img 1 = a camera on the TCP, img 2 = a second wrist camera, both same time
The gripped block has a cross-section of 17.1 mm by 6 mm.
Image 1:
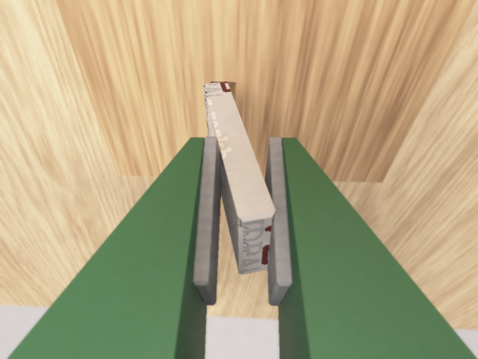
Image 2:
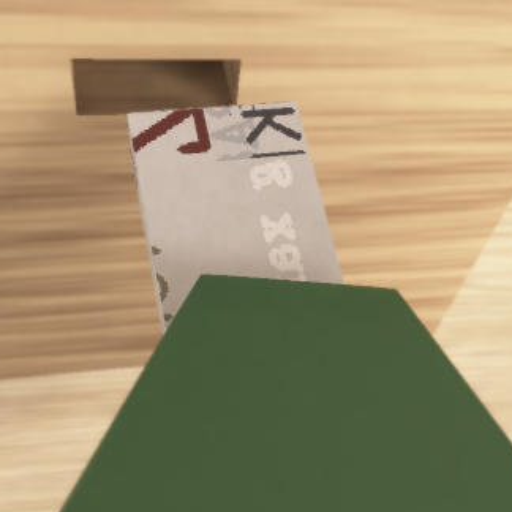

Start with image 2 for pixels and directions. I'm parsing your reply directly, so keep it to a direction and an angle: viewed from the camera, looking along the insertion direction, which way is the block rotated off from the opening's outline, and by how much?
counterclockwise 2°
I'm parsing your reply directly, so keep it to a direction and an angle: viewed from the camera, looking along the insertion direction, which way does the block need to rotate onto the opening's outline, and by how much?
clockwise 2°
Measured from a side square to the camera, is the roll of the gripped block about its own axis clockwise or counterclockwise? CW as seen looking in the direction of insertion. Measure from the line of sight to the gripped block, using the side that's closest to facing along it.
clockwise
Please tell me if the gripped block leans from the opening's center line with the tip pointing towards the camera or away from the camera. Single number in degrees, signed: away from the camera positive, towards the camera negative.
-13
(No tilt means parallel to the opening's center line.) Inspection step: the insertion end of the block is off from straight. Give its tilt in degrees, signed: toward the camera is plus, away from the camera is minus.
13°
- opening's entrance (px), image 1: (223, 109)
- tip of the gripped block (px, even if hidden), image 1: (216, 111)
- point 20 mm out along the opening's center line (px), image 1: (219, 156)
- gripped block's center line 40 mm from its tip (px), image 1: (251, 231)
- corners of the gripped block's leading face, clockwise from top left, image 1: (205, 84), (224, 82), (226, 134), (210, 136)
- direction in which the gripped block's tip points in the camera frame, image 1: [-0.20, -0.68, 0.70]
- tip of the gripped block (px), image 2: (210, 122)
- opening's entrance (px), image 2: (157, 87)
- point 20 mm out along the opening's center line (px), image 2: (181, 221)
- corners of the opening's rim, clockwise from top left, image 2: (69, 58), (241, 59), (235, 113), (76, 115)
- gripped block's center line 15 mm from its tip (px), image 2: (238, 248)
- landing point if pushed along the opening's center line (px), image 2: (200, 76)
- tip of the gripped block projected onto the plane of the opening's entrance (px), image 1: (218, 95)
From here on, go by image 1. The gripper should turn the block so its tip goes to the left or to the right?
So the tip goes to the right.
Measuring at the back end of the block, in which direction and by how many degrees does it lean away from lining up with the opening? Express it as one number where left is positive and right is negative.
-12°
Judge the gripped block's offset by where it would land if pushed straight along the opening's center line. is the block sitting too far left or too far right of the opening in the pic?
too far left
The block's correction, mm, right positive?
1.8 mm
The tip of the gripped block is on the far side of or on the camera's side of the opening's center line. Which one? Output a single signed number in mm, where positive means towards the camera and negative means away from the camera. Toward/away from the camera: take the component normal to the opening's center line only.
4.5
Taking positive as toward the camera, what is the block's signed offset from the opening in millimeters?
+4.5 mm
